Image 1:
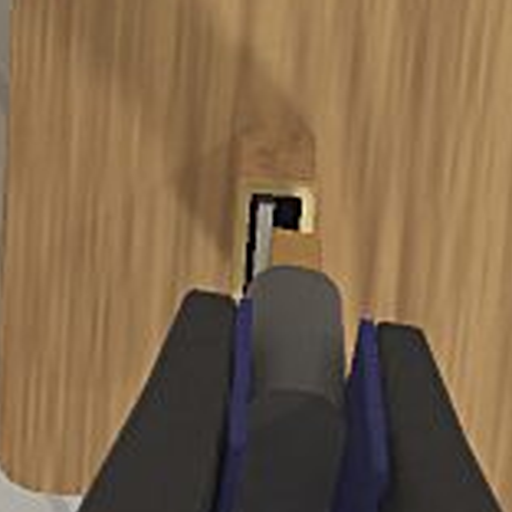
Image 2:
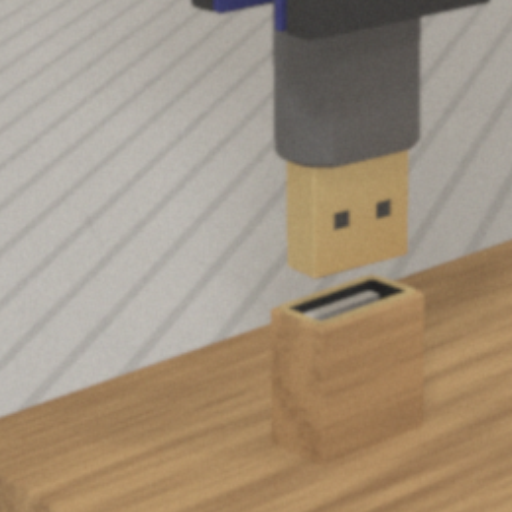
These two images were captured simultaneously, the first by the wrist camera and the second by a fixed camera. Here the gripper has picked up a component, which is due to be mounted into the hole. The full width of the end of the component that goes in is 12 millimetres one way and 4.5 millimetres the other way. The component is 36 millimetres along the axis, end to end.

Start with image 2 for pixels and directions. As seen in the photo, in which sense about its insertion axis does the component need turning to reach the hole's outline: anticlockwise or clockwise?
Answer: anticlockwise
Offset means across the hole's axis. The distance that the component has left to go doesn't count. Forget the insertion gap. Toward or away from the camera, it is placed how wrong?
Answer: Too much toward the camera
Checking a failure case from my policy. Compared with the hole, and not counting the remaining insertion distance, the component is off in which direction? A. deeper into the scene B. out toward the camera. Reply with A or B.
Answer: B
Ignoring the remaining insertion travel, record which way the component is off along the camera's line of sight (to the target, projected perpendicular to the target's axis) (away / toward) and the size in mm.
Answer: Toward, 2 mm
